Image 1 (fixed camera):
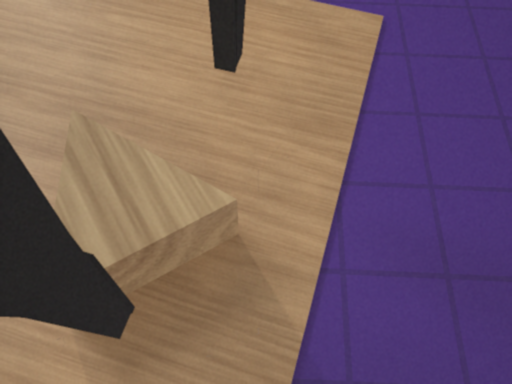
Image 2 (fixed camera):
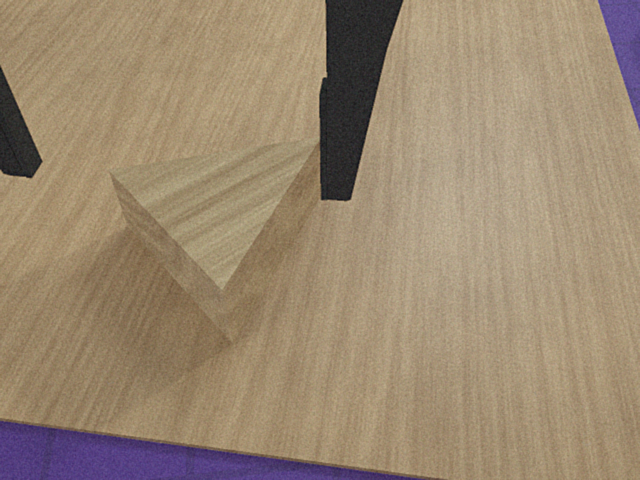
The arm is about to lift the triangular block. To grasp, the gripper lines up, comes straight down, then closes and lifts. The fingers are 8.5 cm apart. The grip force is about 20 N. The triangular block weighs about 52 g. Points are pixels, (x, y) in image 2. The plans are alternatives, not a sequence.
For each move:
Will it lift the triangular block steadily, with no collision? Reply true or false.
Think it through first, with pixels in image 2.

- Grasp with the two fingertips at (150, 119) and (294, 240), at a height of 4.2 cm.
Way in: clear.
Between the pads: nothing. They close 1.1 cm short of it.
Answer: false

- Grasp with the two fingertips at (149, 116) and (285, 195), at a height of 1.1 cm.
Way in: a finger hits the triangular block at (292, 155).
Answer: false
